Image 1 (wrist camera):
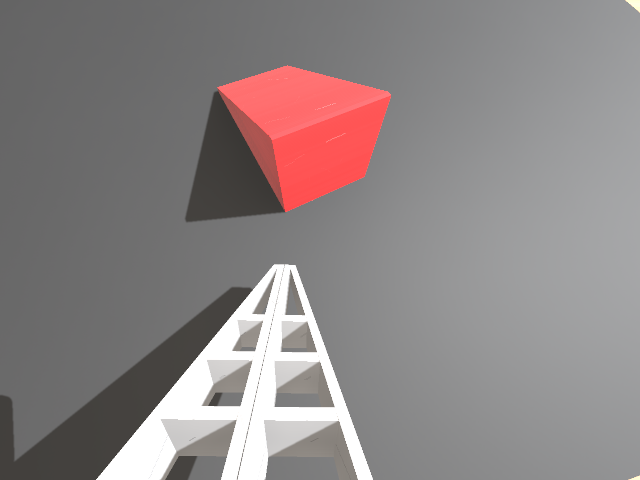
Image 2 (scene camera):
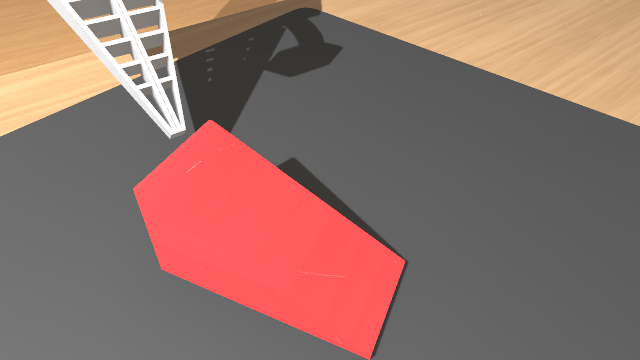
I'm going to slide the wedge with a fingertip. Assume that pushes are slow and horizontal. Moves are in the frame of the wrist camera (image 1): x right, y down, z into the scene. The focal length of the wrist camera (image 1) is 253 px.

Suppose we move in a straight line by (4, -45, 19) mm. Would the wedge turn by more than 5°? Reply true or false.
false

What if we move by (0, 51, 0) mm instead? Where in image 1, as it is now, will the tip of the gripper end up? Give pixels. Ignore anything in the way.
(284, 408)

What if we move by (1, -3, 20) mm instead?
(292, 260)
